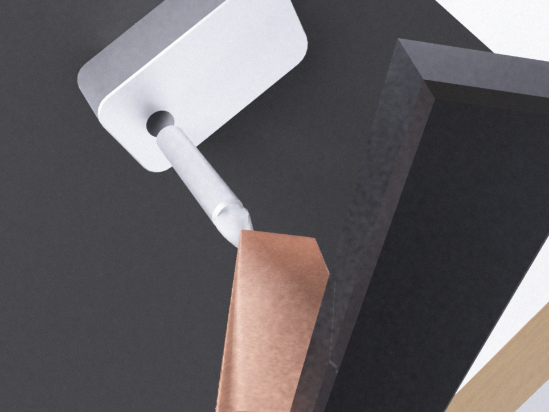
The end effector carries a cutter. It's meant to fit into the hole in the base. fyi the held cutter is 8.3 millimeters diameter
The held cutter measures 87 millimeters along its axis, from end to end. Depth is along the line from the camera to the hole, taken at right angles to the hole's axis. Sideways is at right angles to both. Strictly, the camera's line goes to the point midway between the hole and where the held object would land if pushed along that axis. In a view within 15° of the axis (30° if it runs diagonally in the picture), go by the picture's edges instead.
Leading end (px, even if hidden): (169, 137)
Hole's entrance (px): (160, 124)
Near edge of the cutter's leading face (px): (163, 129)
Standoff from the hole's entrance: 6.1 mm
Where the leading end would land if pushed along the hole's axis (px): (161, 127)
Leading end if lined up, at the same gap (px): (168, 133)
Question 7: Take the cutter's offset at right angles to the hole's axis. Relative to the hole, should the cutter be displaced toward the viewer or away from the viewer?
Toward the viewer
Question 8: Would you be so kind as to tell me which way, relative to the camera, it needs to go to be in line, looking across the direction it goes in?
Toward the camera
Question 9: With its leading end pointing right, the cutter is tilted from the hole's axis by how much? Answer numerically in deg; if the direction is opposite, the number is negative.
0
